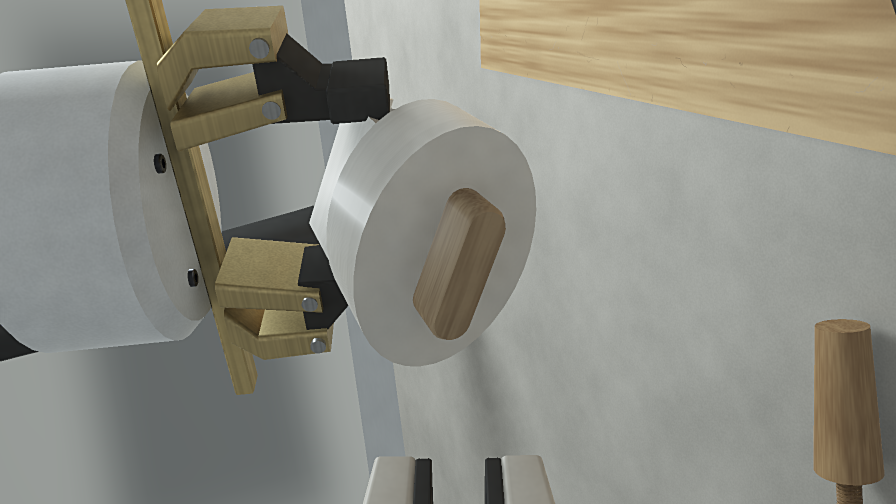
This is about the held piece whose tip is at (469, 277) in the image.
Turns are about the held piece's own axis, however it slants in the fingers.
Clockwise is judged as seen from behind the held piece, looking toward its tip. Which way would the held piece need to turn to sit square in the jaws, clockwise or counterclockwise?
clockwise
